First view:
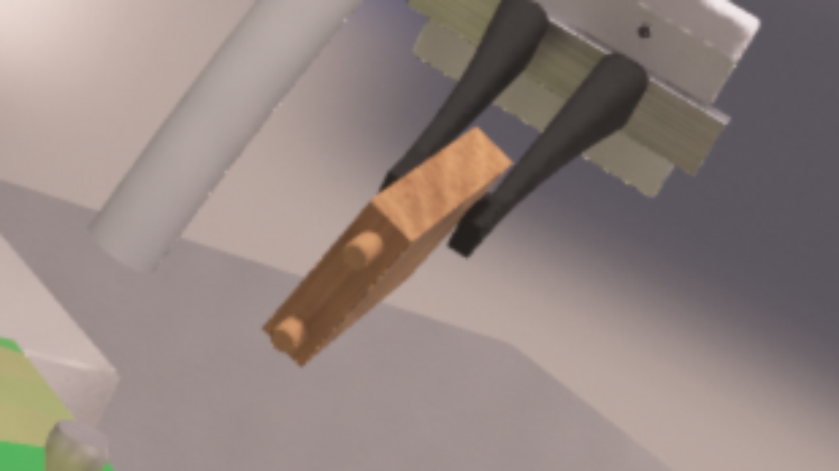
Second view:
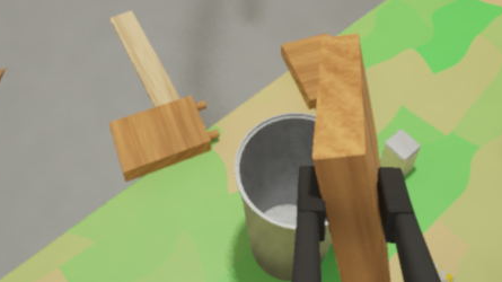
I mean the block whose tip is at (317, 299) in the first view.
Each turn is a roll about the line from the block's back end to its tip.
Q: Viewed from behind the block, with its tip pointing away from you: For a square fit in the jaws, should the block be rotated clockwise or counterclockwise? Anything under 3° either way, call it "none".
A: clockwise

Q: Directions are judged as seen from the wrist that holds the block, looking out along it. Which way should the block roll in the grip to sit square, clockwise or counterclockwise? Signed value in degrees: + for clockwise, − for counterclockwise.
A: 12

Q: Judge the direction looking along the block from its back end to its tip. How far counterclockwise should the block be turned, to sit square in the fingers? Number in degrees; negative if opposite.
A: -12

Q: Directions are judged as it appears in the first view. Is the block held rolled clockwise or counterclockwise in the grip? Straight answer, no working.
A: clockwise
